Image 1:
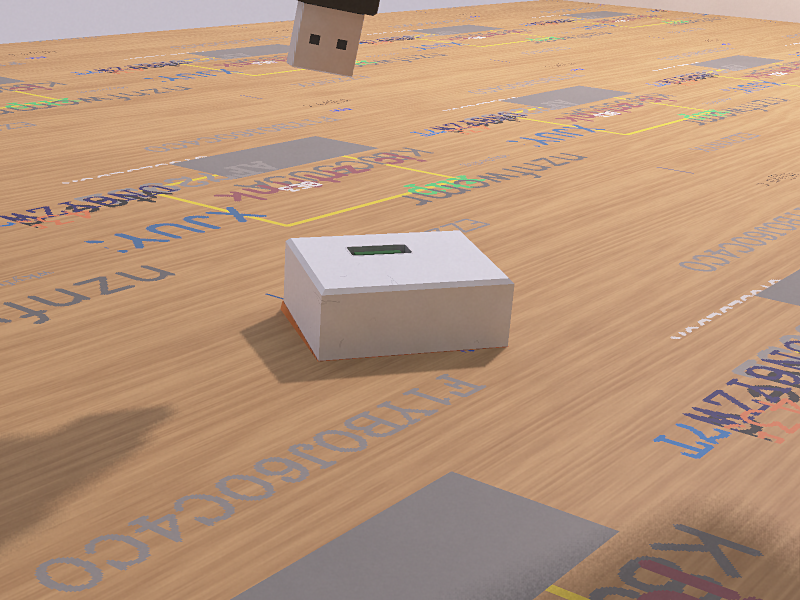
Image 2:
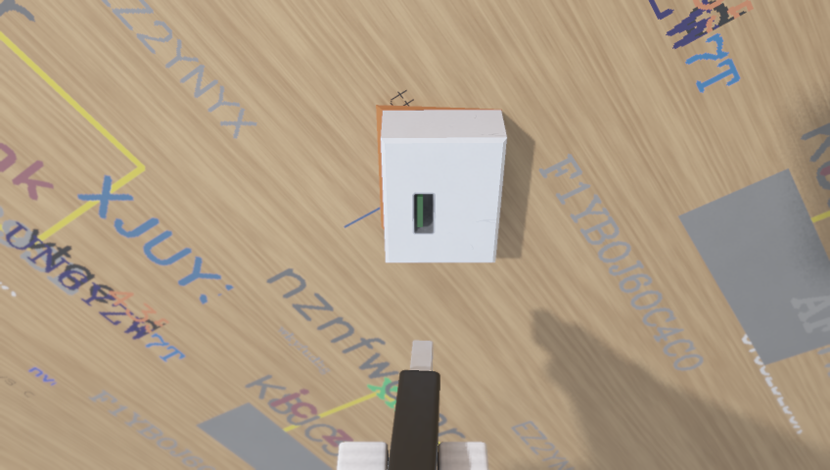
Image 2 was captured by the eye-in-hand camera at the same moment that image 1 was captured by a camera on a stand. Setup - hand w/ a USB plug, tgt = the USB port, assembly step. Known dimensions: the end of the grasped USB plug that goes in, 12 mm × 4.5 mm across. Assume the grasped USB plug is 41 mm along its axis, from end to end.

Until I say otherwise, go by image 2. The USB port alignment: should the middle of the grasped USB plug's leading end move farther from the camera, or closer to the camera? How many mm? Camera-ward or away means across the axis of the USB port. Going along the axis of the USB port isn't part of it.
Closer, 13.9 mm
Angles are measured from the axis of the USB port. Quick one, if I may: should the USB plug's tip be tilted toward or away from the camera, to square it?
Toward
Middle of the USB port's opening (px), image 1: [379, 250]
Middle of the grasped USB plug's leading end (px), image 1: [319, 70]
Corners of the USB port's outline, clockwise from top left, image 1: [346, 247], [405, 244], [412, 253], [352, 256]
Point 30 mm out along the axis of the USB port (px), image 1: [388, 104]
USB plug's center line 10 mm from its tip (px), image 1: [329, 17]
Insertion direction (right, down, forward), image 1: [-0.07, 0.92, 0.38]
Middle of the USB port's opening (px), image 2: [423, 213]
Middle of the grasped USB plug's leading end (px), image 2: [422, 361]
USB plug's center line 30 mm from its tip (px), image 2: [414, 465]
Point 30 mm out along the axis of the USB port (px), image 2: [425, 296]
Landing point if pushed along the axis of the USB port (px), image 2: [421, 255]
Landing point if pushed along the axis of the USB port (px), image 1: [311, 252]
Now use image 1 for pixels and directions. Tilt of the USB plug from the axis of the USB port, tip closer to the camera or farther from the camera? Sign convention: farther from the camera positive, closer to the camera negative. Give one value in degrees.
-6
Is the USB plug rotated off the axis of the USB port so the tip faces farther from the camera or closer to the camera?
Closer
